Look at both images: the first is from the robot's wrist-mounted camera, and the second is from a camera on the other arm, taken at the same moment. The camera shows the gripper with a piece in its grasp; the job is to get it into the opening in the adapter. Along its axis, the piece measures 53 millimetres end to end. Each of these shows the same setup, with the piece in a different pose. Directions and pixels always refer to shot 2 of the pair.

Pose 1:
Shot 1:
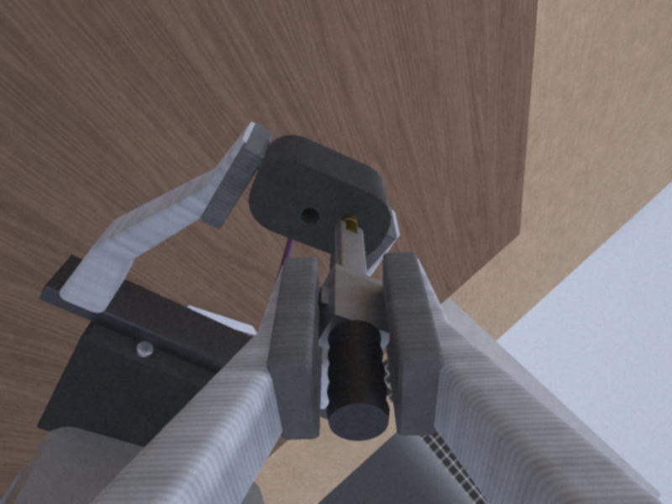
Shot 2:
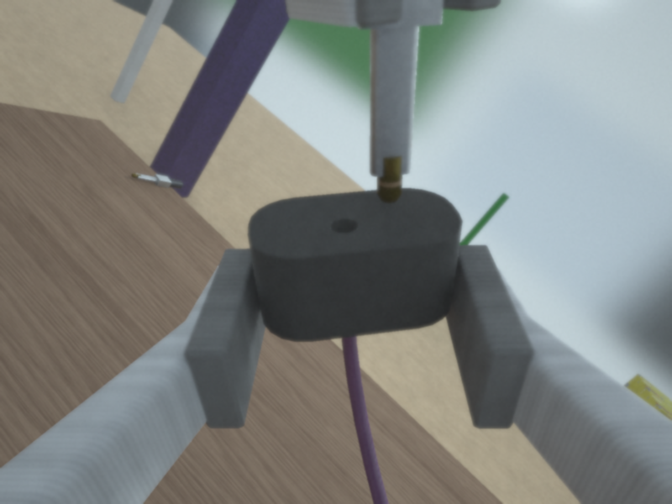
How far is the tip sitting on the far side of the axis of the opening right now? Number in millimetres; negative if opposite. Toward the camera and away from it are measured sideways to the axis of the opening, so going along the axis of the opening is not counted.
+5.3

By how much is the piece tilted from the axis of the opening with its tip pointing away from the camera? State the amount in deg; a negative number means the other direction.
0.0

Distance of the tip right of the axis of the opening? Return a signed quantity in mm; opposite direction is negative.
+6.9

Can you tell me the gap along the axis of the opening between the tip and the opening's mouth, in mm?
1.7

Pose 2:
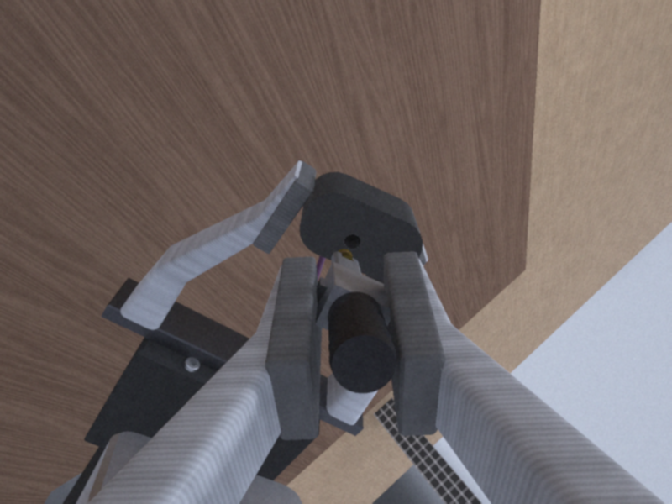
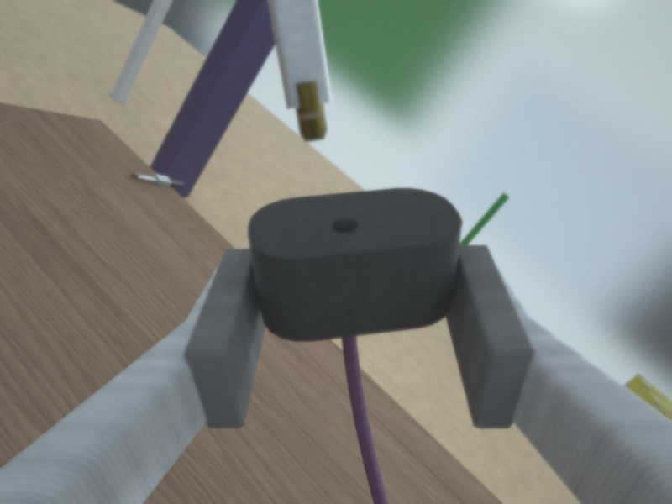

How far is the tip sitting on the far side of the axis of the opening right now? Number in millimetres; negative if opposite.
+1.4

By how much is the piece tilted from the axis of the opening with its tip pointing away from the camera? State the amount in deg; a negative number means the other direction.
-14.1

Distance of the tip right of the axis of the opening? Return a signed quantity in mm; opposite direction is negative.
-3.7

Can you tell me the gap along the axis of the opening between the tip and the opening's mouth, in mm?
13.0

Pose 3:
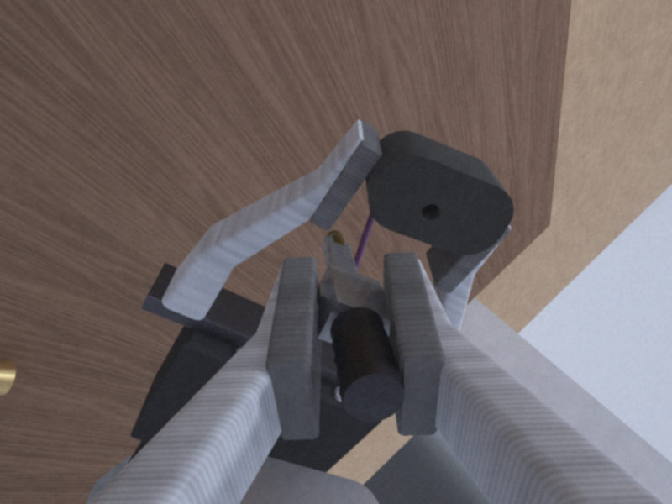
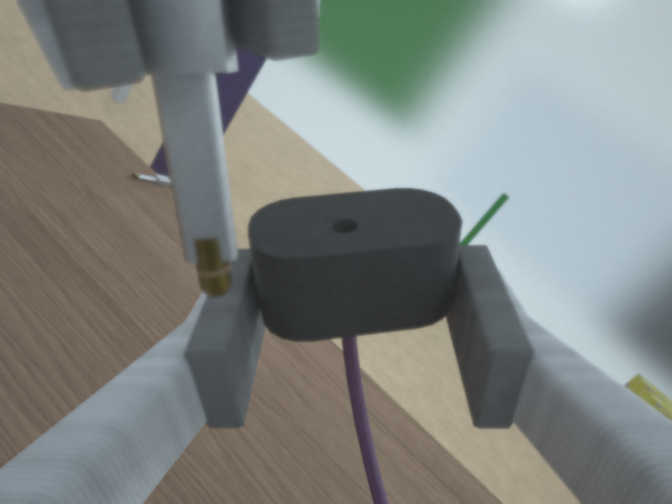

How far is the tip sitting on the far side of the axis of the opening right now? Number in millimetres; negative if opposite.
-13.2

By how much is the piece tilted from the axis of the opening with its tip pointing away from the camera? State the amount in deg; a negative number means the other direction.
-10.5

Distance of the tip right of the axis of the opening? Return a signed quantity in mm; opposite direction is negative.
-18.2

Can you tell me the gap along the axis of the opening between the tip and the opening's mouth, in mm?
0.4
